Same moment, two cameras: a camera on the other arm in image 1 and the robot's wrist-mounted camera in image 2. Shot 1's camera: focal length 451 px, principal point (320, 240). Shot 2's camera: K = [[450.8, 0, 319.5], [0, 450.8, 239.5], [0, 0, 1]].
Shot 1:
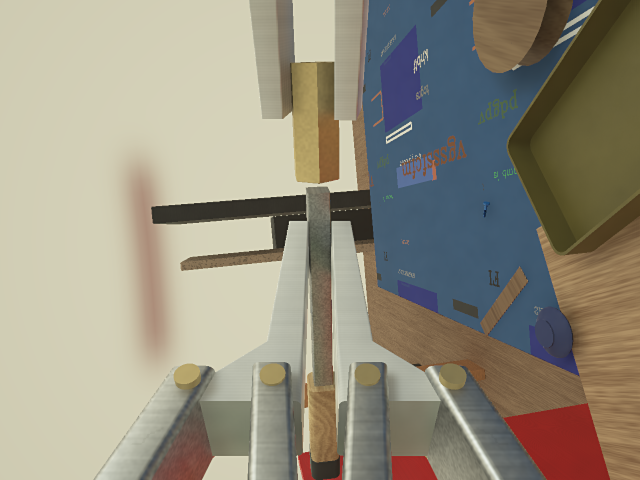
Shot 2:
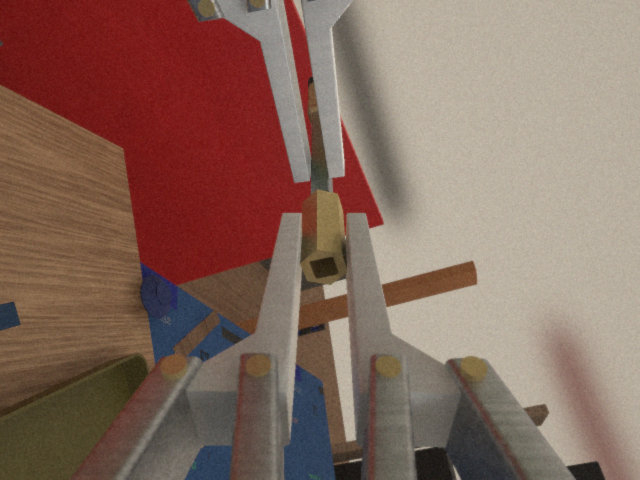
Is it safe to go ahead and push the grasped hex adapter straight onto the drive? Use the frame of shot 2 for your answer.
Yes. It's lined up and straight, so push it straight on.

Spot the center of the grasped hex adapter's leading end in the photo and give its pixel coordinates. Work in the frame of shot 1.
(316, 177)

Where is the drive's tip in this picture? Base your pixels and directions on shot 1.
(317, 189)

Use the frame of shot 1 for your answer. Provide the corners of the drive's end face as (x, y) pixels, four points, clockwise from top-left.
(305, 187), (327, 186), (330, 192), (307, 193)

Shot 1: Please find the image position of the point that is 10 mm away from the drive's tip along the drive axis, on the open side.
(316, 154)

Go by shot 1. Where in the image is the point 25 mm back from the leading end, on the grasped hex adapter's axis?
(314, 83)

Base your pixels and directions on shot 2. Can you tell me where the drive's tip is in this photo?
(322, 200)

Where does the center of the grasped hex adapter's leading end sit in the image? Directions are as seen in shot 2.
(322, 205)

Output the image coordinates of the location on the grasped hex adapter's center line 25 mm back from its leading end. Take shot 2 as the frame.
(323, 256)

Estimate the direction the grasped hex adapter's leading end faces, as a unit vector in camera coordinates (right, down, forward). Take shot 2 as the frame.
[-0.01, -0.62, 0.78]

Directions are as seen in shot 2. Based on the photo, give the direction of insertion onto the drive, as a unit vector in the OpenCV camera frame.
[-0.01, -0.62, 0.78]

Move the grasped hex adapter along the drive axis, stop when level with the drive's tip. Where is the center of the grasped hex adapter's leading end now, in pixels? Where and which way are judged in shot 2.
(322, 199)

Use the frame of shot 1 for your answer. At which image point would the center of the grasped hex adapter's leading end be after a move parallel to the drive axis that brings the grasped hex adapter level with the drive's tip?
(317, 189)
